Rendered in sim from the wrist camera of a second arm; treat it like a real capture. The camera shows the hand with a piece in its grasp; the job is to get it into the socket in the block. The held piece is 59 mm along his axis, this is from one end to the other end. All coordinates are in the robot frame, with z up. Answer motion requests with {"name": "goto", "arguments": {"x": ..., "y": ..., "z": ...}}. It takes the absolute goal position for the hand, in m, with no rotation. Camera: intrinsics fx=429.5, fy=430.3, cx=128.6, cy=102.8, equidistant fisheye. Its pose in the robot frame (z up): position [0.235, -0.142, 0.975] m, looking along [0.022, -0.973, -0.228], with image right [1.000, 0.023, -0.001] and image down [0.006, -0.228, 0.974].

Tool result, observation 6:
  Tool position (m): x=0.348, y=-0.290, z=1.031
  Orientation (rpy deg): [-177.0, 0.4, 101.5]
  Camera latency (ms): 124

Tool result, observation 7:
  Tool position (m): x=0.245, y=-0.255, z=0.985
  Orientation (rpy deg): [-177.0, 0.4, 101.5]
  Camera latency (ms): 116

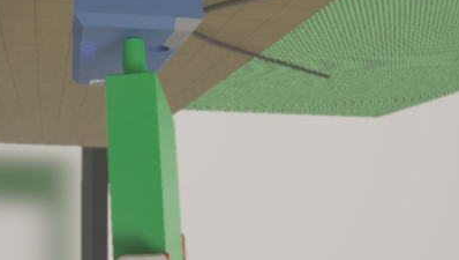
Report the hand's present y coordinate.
-0.255 m
